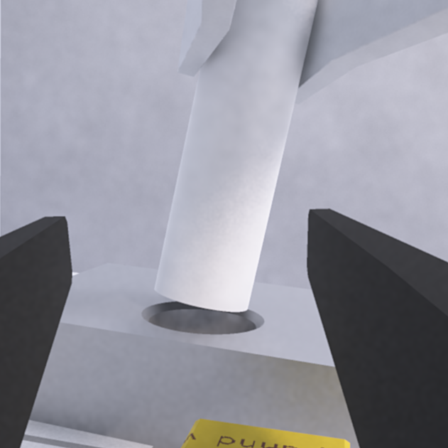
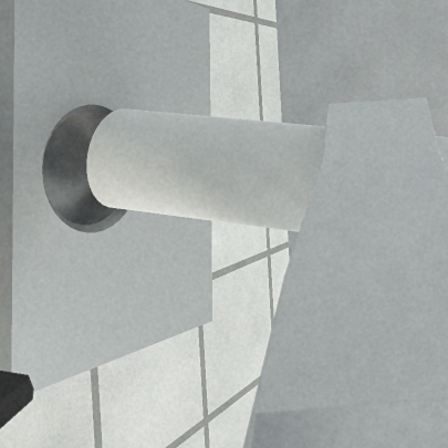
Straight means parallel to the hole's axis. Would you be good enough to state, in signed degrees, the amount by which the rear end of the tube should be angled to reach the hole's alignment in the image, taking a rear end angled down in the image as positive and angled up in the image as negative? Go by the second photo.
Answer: -7.1°
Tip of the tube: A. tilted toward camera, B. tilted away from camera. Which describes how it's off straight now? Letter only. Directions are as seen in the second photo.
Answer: A
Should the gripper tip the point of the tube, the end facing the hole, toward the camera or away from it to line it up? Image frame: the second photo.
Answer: Away from it
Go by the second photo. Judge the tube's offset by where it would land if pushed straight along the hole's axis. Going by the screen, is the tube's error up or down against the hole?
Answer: The error is up on the screen.
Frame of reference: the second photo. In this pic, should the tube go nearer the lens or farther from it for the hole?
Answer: Nearer
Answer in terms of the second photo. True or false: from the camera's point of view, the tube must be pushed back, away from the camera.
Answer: False
